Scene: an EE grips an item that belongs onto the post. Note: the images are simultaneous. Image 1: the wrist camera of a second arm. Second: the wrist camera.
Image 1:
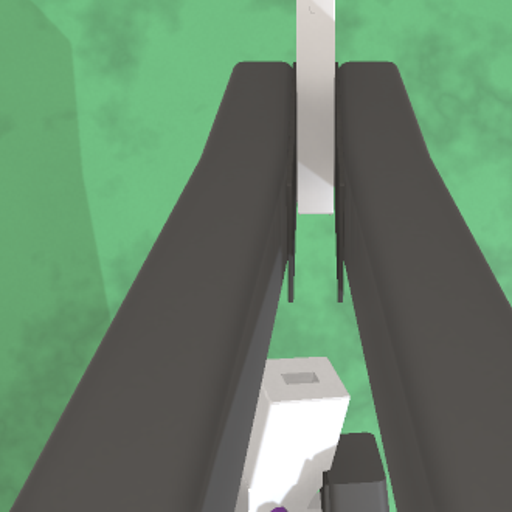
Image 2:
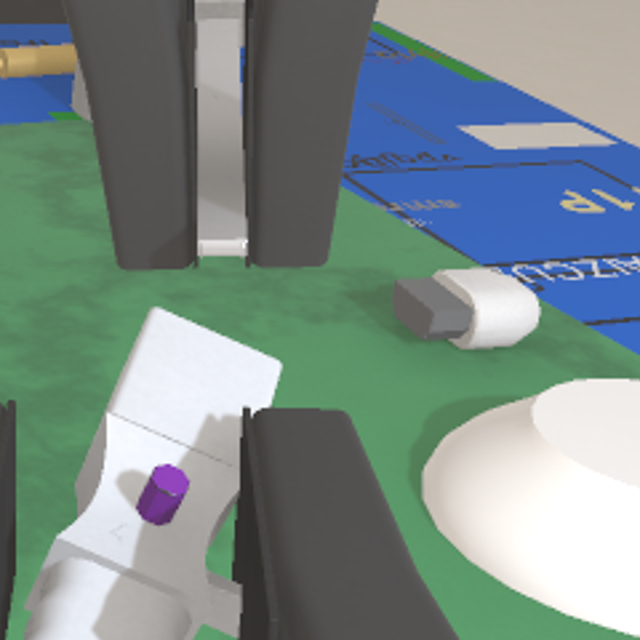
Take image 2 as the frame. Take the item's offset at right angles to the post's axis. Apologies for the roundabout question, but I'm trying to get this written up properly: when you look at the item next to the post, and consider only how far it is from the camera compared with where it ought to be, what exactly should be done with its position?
Move it farther from the camera
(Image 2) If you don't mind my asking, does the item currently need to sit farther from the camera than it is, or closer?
farther
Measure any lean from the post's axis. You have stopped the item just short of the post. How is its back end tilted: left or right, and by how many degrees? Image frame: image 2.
Left, 13°
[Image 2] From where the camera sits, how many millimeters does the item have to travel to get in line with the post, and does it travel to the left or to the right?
2.4 mm, to the right
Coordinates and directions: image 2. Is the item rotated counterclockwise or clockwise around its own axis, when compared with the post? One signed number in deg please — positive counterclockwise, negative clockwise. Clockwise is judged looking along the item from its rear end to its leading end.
-21
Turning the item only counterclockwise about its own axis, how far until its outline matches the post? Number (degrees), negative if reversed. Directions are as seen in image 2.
21
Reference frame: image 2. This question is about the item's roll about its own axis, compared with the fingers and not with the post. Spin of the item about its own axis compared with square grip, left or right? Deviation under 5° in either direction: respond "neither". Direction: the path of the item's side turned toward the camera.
right
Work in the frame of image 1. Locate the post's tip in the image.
(315, 212)
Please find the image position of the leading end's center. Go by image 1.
(300, 378)
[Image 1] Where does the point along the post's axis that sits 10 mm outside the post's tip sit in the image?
(315, 270)
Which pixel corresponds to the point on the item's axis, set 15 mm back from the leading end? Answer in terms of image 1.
(280, 455)
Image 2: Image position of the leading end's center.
(200, 369)
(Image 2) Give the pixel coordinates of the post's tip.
(222, 250)
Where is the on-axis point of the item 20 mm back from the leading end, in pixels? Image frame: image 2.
(150, 509)
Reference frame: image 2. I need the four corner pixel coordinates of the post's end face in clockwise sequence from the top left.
(198, 244), (245, 243), (245, 257), (199, 258)
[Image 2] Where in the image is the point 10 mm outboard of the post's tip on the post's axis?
(223, 305)
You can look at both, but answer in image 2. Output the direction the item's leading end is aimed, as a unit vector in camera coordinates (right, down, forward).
[0.26, -0.64, 0.73]
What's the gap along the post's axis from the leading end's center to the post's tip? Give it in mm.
26.4 mm
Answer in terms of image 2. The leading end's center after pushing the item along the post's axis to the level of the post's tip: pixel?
(200, 215)
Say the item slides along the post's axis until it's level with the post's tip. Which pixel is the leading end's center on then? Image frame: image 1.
(299, 228)
